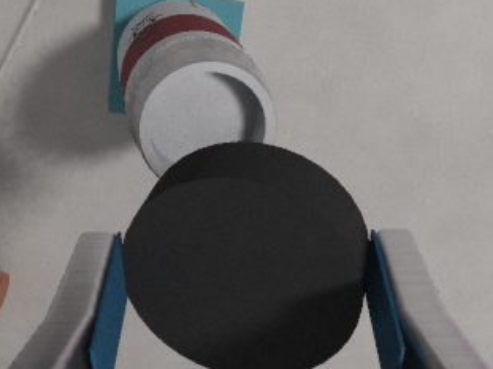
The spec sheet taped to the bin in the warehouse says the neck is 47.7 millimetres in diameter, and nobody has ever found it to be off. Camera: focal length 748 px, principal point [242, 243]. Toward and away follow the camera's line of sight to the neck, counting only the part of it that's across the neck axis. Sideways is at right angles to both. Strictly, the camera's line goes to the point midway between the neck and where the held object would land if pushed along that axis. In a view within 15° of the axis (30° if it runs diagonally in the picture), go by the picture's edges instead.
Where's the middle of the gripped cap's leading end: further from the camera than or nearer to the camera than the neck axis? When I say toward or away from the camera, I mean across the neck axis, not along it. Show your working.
Leading end at [254, 244], neck at [208, 130]
Gap along the axis ≈ 89.5 mm
Pushed straight on, it lands at [198, 118]
Its miss has a component of 14.7 px nearer to the camera
Scale that way ≈ 2.86 px/mm
Offset = 14.7 / 2.86 = 5.1 mm
Answer: nearer
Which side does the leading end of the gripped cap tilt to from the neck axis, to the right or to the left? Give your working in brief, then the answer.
Leading end at [254, 244]
10 mm back along its center line: [244, 270]
If it were straight, that would be at [263, 266]
The difference has a component of 19.4 px to the left
At about 4.65 px/mm, that's 19.4 / 4.65 = 4.2 mm
Its rear end leans asin(4.2 / 10) = 25° that way, so its leading end points to the right
Answer: right
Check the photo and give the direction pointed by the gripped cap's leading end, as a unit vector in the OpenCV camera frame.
[0.22, -0.55, 0.80]
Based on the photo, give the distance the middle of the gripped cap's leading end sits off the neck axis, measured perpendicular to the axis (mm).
5.3 mm
